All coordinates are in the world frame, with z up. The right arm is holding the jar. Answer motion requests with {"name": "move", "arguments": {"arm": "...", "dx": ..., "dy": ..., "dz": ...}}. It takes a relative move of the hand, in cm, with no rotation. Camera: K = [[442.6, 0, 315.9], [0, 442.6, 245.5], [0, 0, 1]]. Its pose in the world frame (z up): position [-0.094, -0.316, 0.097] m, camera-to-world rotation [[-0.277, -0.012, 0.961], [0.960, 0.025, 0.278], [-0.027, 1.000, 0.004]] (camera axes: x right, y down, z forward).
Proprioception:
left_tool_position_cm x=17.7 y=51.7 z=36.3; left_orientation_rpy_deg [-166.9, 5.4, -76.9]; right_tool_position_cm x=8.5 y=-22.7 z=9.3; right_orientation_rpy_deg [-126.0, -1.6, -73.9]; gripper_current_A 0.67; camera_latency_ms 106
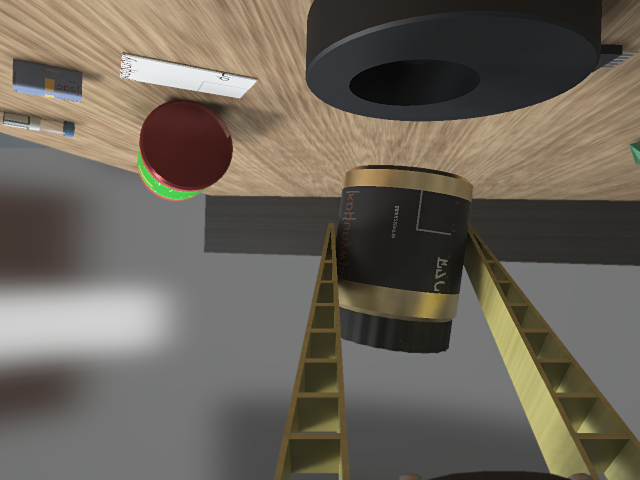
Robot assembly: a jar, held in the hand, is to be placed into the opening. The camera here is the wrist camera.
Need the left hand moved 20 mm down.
{"name": "move", "arguments": {"arm": "left", "dx": 0.0, "dy": 0.0, "dz": -2.0}}
